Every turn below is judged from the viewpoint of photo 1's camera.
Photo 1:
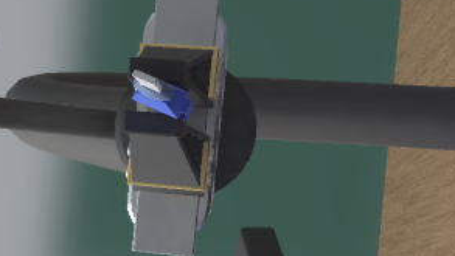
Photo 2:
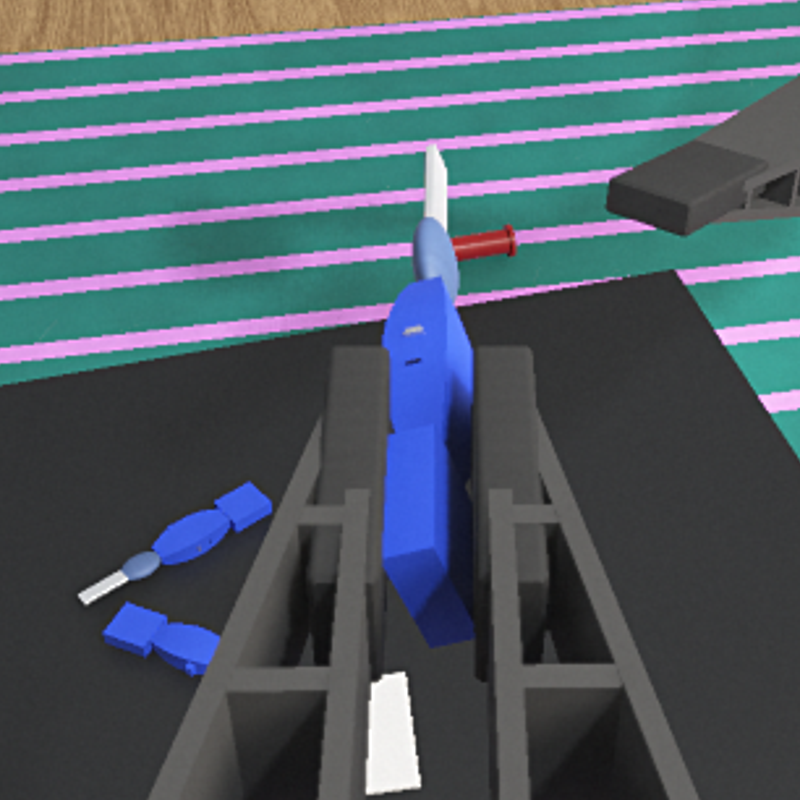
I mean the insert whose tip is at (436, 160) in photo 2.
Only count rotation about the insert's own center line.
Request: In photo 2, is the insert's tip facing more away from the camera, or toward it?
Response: Away

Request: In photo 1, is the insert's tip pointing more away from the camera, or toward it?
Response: Toward

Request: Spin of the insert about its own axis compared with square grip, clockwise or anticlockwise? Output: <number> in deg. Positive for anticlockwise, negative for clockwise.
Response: -19

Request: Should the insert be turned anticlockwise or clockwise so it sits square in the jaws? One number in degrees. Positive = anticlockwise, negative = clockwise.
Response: 19
